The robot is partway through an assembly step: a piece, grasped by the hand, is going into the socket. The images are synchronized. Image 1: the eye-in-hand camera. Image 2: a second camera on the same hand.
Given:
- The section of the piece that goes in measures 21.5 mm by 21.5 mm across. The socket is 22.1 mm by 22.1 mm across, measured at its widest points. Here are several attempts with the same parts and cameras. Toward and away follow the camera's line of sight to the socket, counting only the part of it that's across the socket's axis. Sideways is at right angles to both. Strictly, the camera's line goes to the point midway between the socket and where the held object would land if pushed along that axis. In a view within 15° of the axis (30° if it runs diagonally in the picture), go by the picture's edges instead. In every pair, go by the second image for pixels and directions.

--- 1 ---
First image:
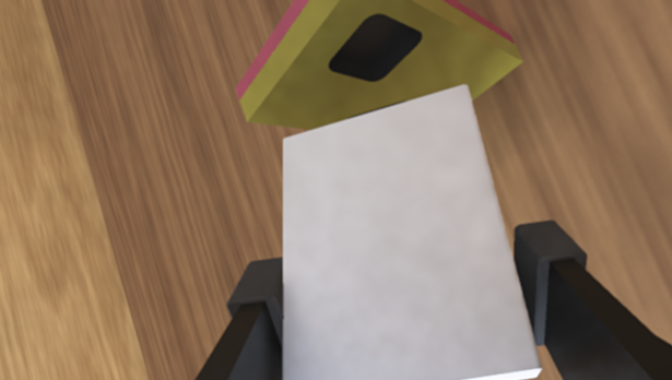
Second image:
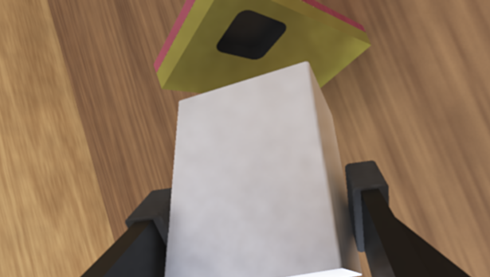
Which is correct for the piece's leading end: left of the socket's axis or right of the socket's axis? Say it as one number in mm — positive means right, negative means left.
-4.7

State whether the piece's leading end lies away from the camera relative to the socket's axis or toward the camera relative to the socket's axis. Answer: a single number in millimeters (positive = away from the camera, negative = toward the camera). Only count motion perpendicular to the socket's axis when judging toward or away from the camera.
4.6

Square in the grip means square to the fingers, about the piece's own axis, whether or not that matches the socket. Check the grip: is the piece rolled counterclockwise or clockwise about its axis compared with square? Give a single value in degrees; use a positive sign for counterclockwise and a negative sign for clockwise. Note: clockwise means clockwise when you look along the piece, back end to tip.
13

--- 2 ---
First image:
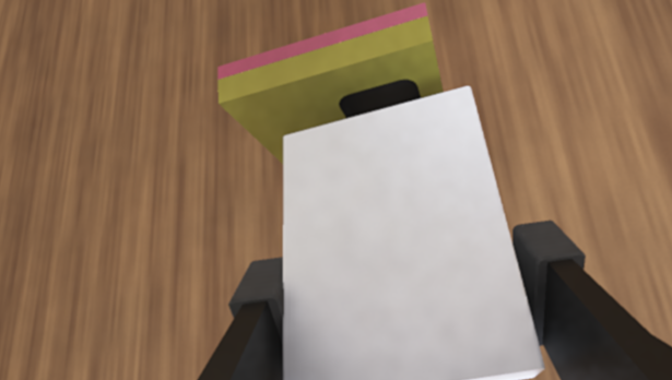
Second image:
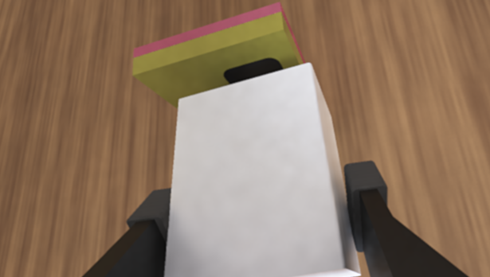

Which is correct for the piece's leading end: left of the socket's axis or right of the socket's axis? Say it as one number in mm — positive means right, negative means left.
0.0

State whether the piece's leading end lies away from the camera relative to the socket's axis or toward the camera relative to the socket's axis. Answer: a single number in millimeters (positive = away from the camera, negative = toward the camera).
0.1

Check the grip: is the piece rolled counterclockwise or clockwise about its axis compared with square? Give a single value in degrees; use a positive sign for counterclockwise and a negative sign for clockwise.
11

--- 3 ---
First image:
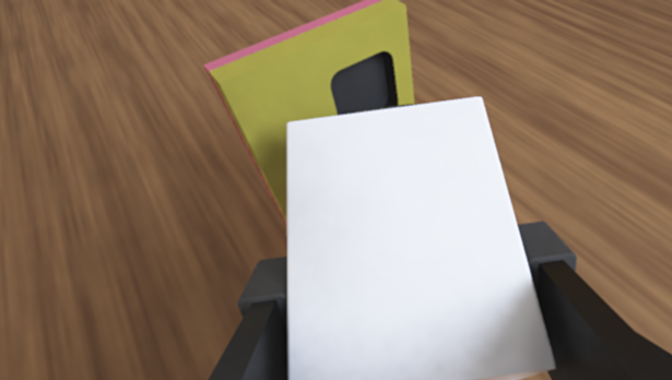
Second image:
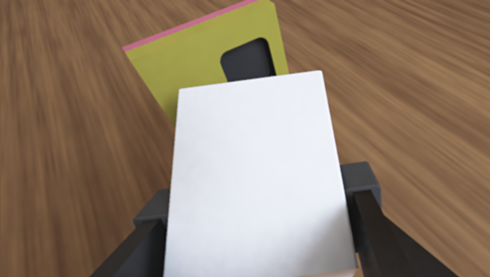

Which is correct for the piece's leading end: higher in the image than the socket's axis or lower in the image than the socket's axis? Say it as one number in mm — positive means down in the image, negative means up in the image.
5.0

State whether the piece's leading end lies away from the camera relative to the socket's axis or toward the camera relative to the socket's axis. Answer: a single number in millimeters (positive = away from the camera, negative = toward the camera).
-2.2

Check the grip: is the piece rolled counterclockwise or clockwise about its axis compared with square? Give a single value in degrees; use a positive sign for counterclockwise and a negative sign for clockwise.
0

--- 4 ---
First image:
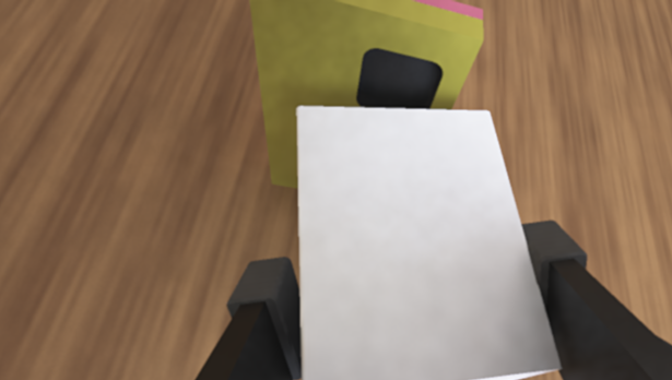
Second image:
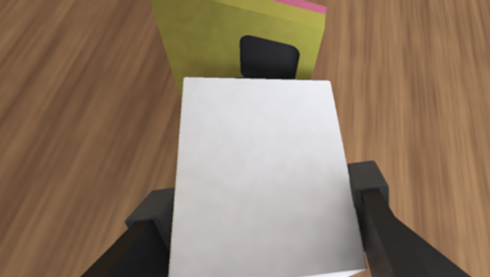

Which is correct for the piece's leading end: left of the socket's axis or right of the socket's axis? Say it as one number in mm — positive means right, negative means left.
-0.9

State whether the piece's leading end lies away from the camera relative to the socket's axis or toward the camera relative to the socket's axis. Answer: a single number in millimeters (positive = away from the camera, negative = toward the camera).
5.1

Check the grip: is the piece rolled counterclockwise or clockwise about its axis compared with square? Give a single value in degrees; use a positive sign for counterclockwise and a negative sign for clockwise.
-13
